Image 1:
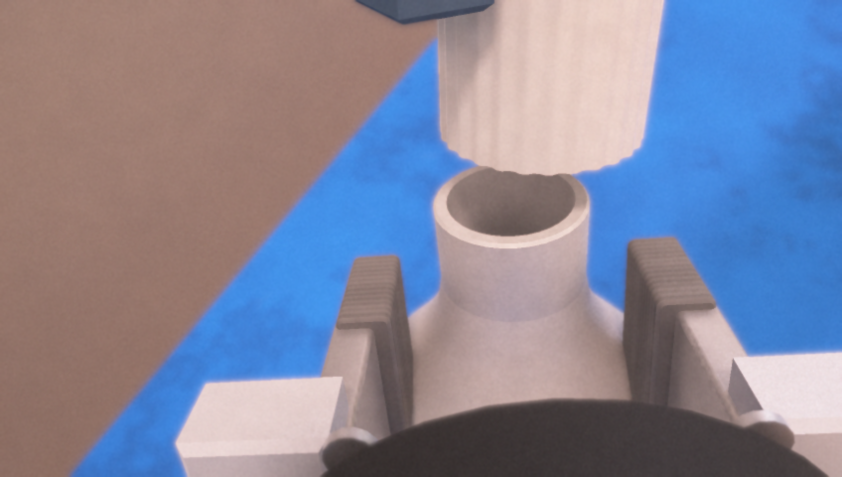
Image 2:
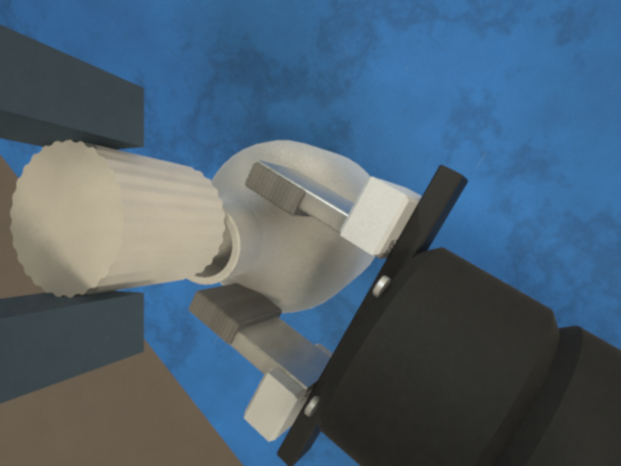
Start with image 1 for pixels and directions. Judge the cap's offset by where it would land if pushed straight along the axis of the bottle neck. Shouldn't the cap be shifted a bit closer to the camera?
Yes

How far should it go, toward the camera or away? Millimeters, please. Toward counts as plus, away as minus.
+4 mm

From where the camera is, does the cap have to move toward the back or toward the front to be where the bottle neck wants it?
front

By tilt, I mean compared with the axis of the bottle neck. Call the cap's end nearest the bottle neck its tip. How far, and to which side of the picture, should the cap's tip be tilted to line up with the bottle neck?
3° to the right

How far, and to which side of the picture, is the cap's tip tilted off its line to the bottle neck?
3° to the left

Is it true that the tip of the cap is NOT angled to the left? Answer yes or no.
no

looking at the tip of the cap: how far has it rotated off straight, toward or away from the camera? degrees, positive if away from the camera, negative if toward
-4°

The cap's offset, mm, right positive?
4 mm
